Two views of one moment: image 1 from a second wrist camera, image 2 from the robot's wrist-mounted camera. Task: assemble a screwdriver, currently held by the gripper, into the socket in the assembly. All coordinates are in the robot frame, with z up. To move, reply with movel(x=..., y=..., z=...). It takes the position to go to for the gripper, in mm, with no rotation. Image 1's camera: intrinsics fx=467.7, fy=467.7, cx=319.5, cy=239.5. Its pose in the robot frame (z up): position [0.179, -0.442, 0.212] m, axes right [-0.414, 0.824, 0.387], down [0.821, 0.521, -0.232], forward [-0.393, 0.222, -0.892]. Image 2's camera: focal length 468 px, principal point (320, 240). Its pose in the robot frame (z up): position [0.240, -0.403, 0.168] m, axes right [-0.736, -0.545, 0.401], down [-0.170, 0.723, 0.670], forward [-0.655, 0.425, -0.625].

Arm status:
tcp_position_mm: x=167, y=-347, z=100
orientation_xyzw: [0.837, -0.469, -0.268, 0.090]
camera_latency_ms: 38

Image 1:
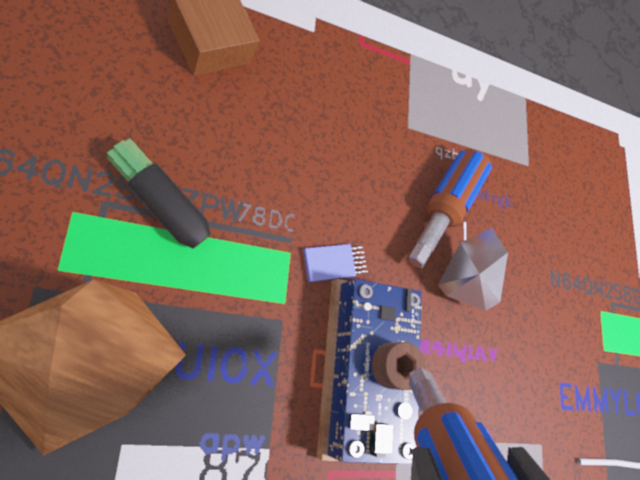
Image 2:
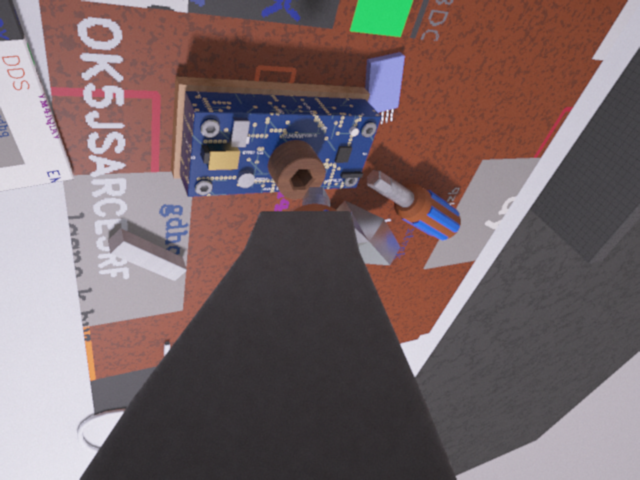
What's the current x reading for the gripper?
167 mm
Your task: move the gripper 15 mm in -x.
movel(x=152, y=-347, z=100)
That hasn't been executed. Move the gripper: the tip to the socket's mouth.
movel(x=160, y=-342, z=80)
